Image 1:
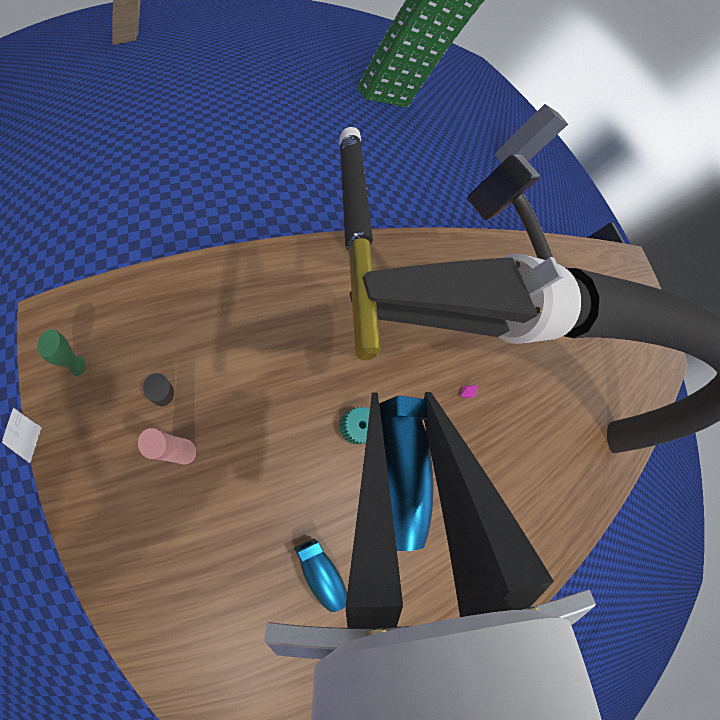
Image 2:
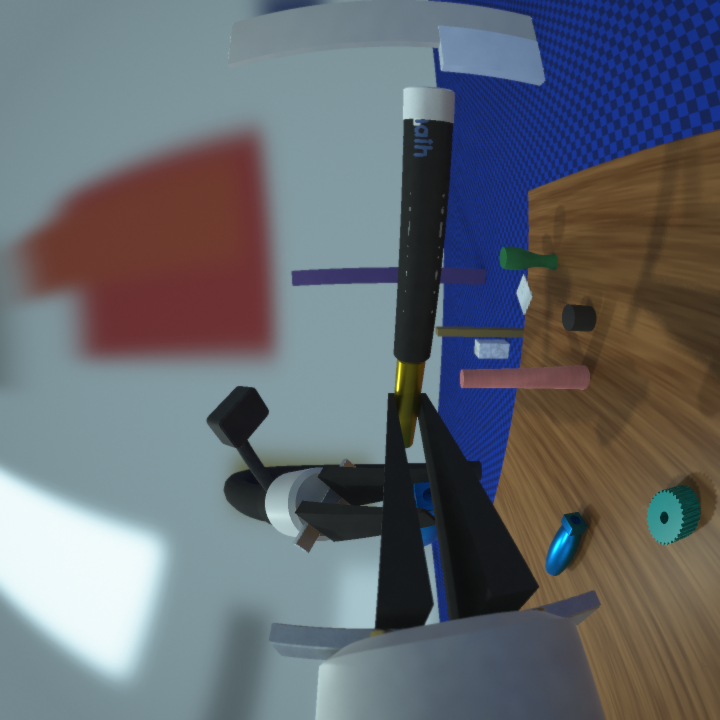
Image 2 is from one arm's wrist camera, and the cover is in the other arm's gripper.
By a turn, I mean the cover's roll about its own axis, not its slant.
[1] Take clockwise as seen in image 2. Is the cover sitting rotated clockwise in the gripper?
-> No
